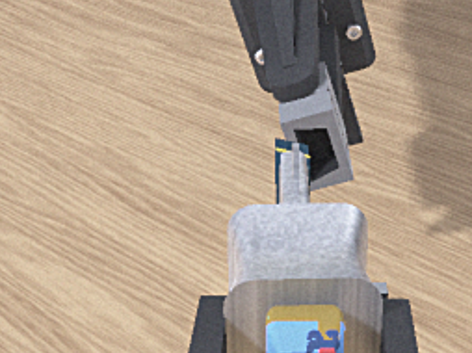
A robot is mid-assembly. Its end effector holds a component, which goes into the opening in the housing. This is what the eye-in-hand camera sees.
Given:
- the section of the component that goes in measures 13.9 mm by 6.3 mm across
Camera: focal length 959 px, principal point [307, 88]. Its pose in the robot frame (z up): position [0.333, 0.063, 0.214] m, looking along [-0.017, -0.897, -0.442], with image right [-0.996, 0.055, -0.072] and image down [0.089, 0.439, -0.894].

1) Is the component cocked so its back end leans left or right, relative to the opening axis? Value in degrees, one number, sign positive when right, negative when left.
0
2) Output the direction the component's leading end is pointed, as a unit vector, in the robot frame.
[-0.01, -1.00, -0.02]
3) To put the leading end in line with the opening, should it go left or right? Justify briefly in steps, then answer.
Leading end at [291, 167], opening at [317, 152]
Gap along the axis ≈ 22.0 mm
Pushed straight in, it lands at [286, 109]
Its miss has a component of 26.5 px left
Scale that way ≈ 4.54 px/mm
Offset = 26.5 / 4.54 = 5.8 mm
Answer: Right
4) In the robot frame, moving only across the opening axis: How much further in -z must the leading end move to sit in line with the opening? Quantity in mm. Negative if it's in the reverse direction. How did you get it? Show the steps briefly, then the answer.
Move right ≈ 5.8 mm, along [-1.00, 0.00, 0.02]
Move away from the camera ≈ 11.9 mm, along [-0.02, -0.07, -1.00]
z: 5.8 × 0.02 + 11.9 × -1.0 = -11.8 mm
Answer: 11.8
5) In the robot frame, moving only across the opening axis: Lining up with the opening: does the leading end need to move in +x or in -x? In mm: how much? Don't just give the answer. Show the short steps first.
Move right ≈ 5.8 mm, along [-1.00, 0.00, 0.02]
Move away from the camera ≈ 11.9 mm, along [-0.02, -0.07, -1.00]
x: 5.8 × -1.0 + 11.9 × -0.02 = -6.0 mm
Answer: -x, 6.0 mm
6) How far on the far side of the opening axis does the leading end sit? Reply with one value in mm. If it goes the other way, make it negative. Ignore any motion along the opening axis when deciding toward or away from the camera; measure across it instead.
-11.9
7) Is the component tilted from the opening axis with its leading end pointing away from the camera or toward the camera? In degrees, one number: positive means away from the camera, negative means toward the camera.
5
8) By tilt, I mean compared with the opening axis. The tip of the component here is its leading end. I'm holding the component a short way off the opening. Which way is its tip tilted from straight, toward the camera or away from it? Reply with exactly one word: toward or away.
away
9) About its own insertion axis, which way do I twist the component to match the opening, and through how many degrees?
Counterclockwise, through 17 degrees.
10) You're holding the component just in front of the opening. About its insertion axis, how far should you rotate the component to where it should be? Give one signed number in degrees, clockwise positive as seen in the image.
-17°
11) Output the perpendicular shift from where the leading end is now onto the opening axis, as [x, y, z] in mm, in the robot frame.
[-6.0, -0.8, -11.8]
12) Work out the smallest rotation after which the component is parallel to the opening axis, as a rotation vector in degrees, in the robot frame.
[-5, 0, 0]
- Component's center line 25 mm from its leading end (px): [296, 238]
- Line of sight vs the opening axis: 34°
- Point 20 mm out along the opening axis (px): [324, 206]
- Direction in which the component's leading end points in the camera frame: [-0.05, -0.42, 0.90]
